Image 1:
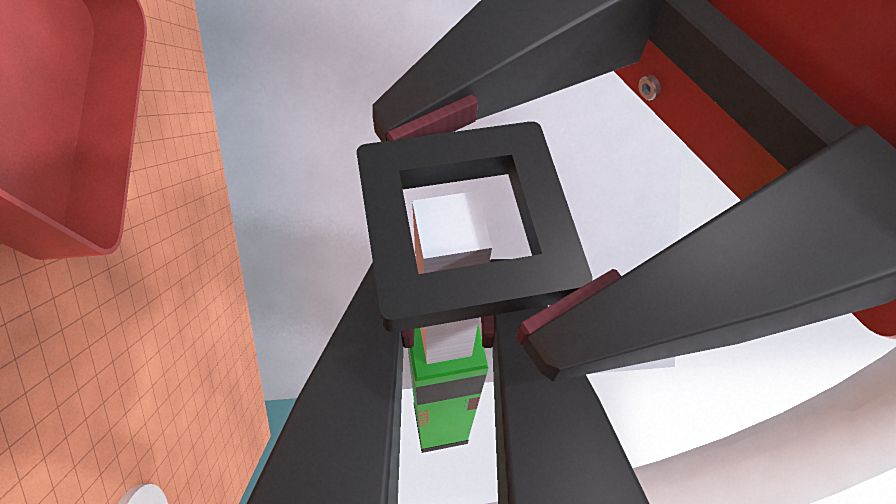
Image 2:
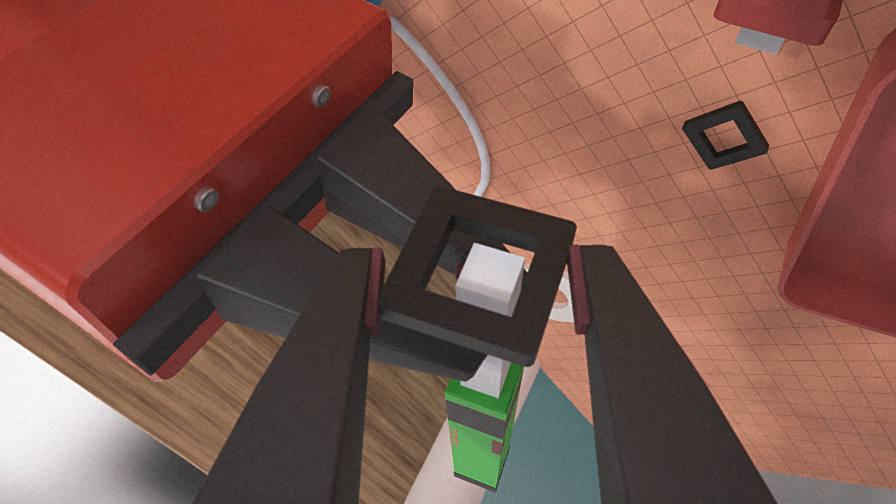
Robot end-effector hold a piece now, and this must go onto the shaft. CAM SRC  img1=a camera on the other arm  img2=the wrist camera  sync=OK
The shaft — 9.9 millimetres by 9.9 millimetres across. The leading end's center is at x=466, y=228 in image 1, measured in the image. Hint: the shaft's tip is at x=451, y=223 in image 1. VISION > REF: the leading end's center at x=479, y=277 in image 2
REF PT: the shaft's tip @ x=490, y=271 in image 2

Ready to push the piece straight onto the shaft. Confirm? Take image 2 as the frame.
Yes. It's lined up and straight, so slide it straight on.
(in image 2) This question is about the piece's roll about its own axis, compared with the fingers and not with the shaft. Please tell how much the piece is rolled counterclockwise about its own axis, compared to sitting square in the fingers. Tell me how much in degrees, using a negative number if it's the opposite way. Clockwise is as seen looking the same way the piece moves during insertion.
-20
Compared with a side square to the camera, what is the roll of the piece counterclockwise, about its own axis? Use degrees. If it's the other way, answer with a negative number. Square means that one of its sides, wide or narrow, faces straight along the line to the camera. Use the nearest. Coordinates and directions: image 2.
-19
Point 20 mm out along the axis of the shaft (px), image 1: x=456, y=132
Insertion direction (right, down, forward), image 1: [-0.02, 0.48, 0.88]
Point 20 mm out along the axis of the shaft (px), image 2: x=493, y=202
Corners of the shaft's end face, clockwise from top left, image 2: x=474, y=242, x=525, y=257, x=508, y=302, x=455, y=285
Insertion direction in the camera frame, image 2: [0.04, 0.56, 0.83]
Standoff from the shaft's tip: 0.3 mm
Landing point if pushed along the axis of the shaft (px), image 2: x=479, y=277
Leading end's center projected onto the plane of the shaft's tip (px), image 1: x=466, y=229
